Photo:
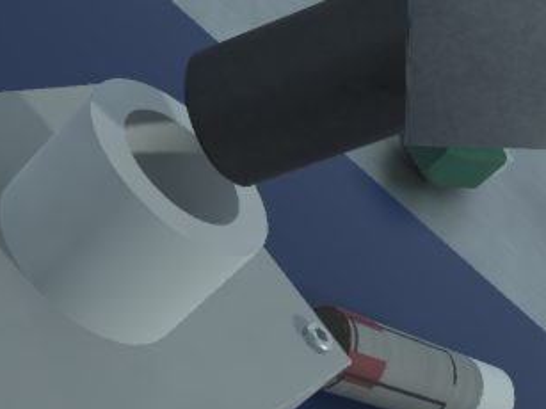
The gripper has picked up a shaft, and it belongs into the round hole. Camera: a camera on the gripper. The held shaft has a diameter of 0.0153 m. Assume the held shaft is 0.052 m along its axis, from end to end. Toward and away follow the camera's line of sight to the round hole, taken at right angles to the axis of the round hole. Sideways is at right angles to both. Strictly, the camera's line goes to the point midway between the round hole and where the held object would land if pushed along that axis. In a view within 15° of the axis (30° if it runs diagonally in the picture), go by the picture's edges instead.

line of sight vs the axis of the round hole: 63°
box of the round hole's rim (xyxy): [124, 109, 239, 225]

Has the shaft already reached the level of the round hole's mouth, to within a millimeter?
no
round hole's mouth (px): x=183, y=166
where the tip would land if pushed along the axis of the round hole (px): x=182, y=159

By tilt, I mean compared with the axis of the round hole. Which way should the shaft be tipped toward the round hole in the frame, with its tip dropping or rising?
dropping

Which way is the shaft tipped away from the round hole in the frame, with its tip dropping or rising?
rising
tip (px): x=219, y=121
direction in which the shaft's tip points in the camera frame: [-0.91, 0.23, 0.35]
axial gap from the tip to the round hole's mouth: 7 mm
